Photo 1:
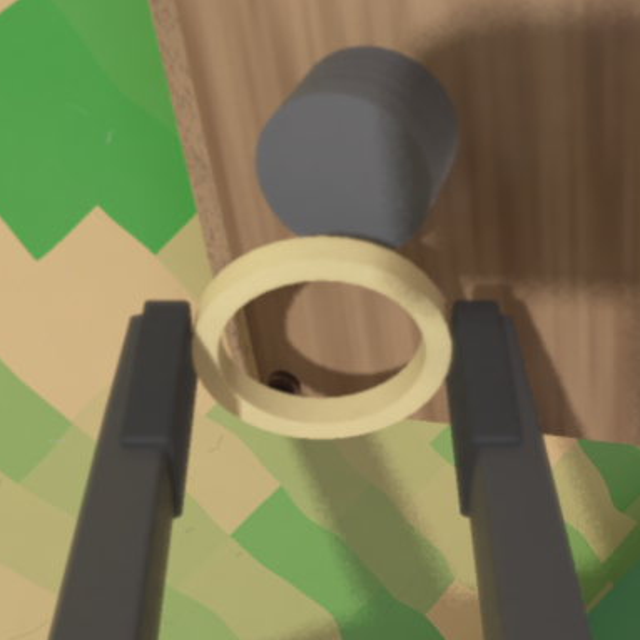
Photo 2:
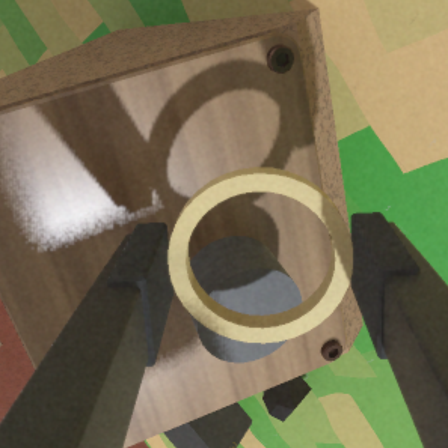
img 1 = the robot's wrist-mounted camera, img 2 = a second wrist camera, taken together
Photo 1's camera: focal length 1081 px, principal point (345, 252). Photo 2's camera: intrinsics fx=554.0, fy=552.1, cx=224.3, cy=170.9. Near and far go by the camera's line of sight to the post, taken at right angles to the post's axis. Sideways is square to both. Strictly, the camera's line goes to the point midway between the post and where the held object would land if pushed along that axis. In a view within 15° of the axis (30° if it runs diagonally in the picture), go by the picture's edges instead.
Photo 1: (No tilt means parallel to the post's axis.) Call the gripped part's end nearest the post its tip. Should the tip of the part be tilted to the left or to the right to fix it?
The tip should be tilted to the right.
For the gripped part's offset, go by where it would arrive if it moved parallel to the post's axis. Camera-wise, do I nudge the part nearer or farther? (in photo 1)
nearer
